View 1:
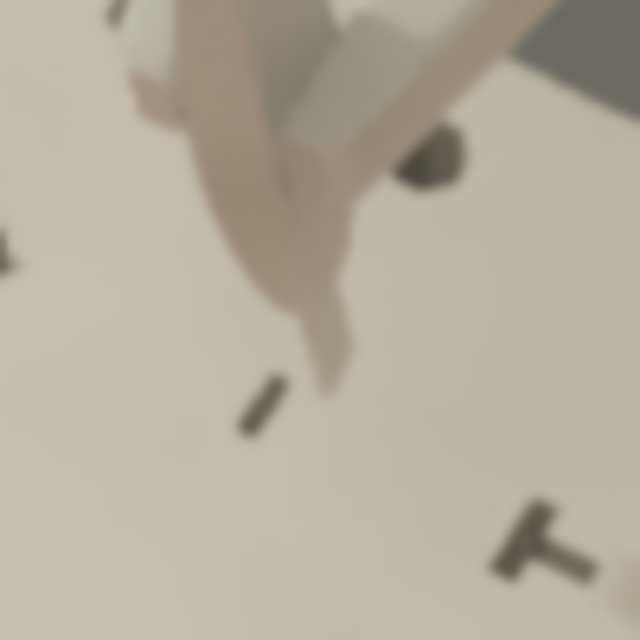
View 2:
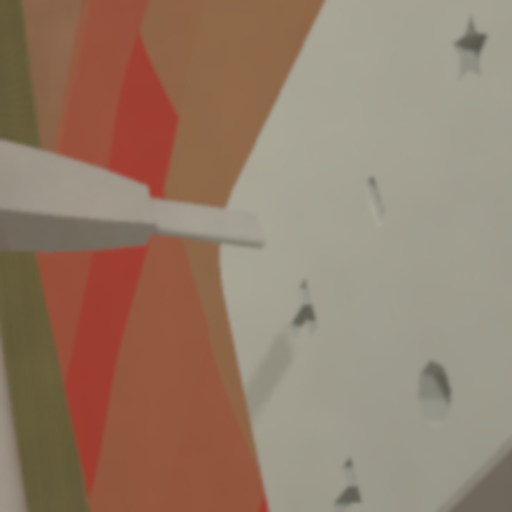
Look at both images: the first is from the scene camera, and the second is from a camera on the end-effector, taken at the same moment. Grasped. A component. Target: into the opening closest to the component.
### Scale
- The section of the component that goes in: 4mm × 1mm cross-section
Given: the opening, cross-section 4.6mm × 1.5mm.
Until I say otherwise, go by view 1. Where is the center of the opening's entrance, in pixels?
[264, 404]

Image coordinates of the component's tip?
[337, 371]

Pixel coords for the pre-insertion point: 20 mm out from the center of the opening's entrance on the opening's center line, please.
[259, 242]

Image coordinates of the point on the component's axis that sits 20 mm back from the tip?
[292, 196]

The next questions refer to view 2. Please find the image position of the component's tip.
[258, 230]

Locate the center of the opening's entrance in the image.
[375, 200]

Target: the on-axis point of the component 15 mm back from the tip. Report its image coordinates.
[99, 208]

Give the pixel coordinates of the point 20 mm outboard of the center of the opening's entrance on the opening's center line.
[151, 192]

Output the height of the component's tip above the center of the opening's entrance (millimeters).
8.9 mm

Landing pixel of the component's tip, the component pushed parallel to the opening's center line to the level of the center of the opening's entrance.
[354, 234]

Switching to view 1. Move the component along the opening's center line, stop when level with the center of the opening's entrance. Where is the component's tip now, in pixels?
[337, 441]

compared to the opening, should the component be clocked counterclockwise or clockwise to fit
clockwise

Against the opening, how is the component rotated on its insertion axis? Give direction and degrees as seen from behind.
Anticlockwise 10°

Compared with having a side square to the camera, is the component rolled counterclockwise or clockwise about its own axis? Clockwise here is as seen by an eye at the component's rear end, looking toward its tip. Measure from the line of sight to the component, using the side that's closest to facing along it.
Clockwise

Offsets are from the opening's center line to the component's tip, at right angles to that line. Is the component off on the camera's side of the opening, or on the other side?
the camera's side

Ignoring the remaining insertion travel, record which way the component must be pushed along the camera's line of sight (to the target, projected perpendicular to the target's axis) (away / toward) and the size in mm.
Away, 2.5 mm
